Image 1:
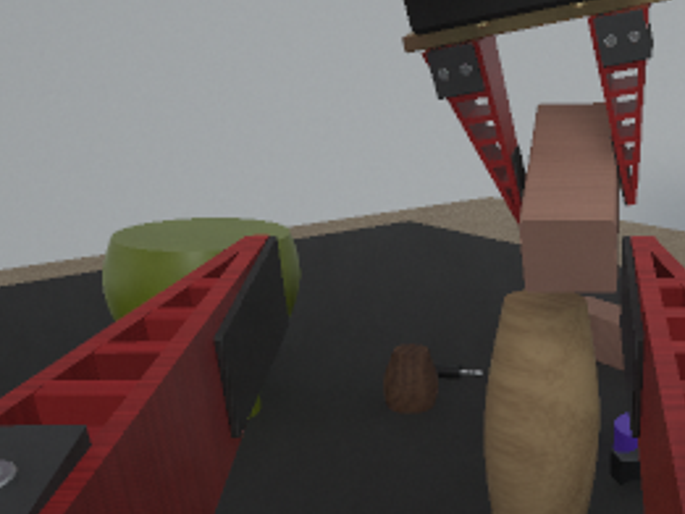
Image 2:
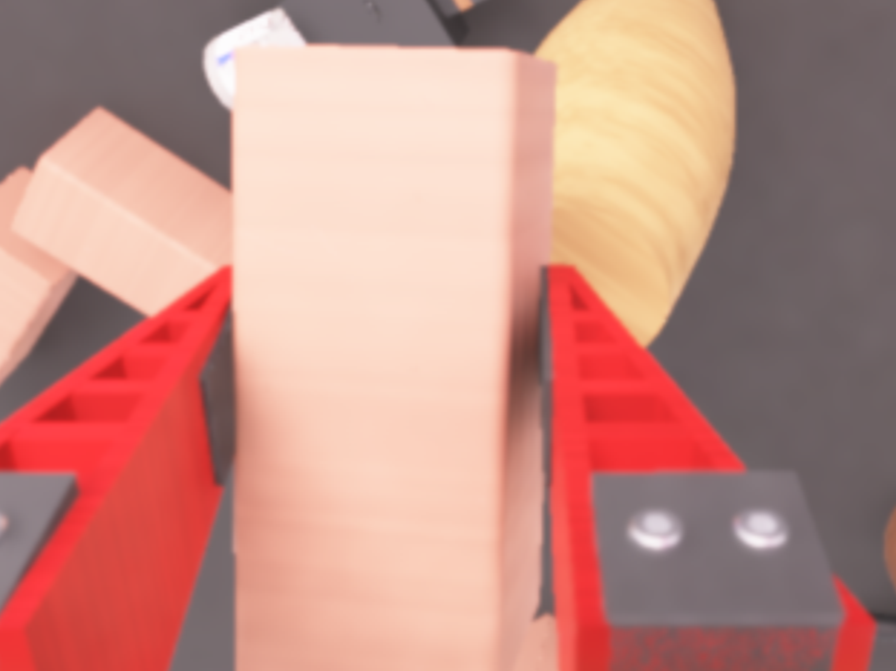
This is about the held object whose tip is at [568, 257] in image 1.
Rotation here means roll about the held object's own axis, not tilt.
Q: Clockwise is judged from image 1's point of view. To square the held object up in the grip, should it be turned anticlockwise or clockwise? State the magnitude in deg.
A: 10 deg anticlockwise

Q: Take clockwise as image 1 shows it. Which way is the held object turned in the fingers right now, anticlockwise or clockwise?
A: Clockwise

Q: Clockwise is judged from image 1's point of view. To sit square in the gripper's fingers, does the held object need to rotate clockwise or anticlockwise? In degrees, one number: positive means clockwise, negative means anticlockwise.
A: -10
